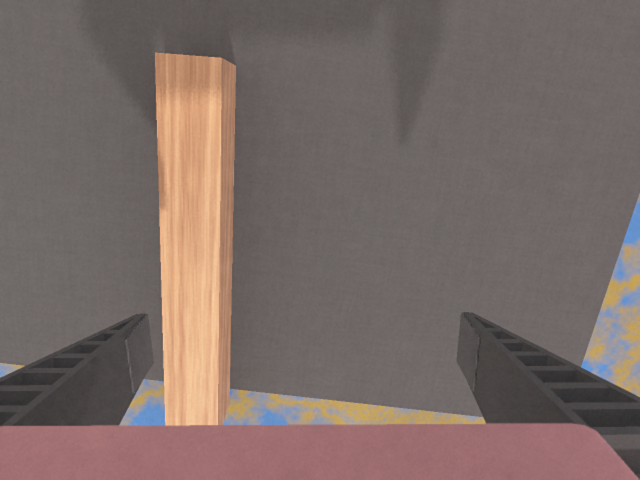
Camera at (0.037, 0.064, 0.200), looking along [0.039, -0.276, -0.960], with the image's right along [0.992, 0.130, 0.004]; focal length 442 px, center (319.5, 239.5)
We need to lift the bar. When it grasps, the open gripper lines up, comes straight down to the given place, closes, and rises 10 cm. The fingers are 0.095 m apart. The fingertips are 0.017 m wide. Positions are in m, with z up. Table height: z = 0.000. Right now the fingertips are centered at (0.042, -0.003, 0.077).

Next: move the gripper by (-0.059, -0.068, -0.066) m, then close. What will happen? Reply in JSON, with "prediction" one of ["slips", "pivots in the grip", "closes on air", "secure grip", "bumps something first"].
{"prediction": "secure grip"}

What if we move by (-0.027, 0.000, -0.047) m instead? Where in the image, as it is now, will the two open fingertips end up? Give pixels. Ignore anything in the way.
(126, 274) and (359, 273)

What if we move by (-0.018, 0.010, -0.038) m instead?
(140, 260) and (387, 259)

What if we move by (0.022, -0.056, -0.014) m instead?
(220, 458) and (473, 457)

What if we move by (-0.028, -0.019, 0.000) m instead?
(62, 381) and (361, 380)
